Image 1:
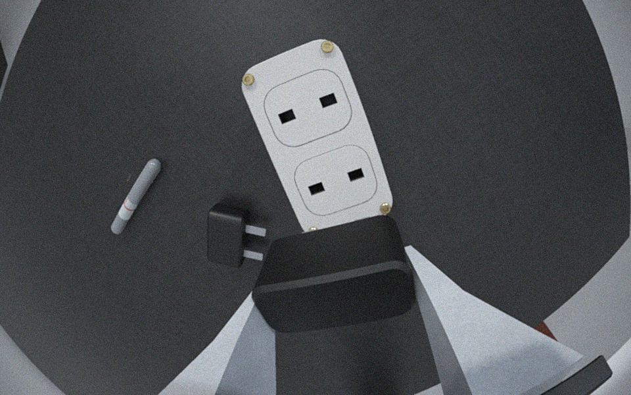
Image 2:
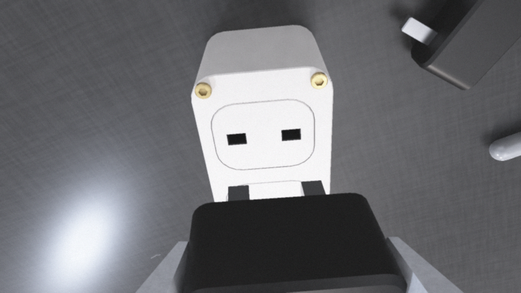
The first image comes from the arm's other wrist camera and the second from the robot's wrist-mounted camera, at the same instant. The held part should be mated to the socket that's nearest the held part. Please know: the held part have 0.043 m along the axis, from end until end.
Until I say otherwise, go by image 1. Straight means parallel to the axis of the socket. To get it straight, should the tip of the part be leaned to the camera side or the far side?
Lean it 4° to the far side.

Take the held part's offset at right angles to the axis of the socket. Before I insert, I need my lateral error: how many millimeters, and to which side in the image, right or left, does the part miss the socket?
1.0 mm, left

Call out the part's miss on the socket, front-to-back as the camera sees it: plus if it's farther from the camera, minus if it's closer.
+7.6 mm

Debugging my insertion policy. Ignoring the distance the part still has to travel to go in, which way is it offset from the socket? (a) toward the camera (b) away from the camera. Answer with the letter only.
b

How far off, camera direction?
7.6 mm too far from the camera.

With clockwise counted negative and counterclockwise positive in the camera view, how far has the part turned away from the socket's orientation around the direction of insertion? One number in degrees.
-4°

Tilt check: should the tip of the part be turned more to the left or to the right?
left
